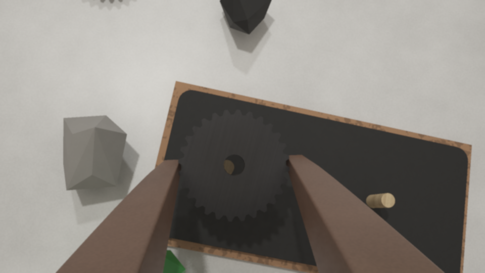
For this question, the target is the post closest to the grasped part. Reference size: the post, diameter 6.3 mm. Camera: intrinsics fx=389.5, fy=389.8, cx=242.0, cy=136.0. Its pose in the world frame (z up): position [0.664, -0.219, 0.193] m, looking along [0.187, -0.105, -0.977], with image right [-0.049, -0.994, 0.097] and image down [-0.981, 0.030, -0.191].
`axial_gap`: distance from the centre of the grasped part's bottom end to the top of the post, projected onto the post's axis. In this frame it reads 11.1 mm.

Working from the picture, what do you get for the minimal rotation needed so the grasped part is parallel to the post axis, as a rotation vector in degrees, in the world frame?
[4, 8, 0]
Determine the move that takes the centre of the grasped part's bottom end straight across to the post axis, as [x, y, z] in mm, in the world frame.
[0.3, 2.2, 0.0]
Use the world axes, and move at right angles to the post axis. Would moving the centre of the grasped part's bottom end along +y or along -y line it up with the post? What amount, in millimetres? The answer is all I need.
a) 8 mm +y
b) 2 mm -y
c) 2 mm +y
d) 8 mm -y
c
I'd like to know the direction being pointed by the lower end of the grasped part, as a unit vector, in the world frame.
[0.14, -0.07, -0.99]
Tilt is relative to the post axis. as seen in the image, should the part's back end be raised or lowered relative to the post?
it should be raised.
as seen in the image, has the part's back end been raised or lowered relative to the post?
it's been lowered.
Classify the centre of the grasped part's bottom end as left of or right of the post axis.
right
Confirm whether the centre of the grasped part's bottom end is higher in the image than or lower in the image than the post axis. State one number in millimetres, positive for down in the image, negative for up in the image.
0
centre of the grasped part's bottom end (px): (233,164)
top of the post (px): (226,167)
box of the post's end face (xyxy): [219, 160, 234, 174]
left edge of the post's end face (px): (219,167)
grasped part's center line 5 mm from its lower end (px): (234,164)
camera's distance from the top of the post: 17.0 cm
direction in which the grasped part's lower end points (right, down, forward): [-0.04, 0.05, 1.00]
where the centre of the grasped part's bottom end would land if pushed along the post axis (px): (232,167)
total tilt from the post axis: 9°
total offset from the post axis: 2 mm
